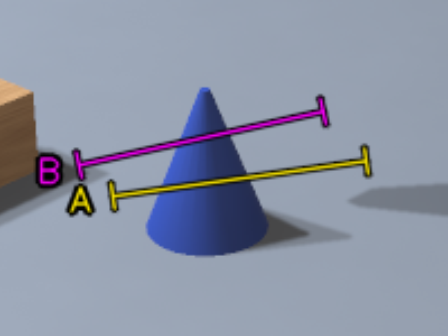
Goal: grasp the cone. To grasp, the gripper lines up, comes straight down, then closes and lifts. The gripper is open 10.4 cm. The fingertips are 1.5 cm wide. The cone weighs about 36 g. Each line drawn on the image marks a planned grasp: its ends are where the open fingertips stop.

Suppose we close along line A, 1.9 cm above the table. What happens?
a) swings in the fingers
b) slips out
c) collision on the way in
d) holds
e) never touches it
d
